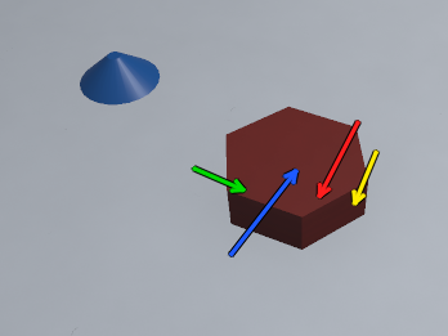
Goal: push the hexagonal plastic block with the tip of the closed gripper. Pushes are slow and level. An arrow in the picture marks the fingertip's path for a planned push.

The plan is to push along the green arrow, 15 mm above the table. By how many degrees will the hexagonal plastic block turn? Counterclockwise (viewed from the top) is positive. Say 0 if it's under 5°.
14
